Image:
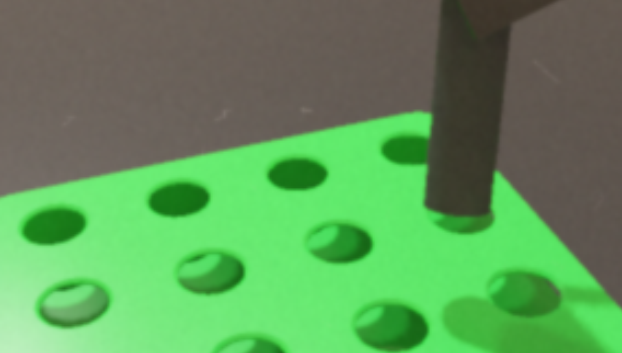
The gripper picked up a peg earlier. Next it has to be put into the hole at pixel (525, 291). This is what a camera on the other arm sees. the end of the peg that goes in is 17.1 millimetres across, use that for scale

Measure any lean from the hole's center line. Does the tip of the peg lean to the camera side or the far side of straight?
It leans to the camera side, by 20.2°.
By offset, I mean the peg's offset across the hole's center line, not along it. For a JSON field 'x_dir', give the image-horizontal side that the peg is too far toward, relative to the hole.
left
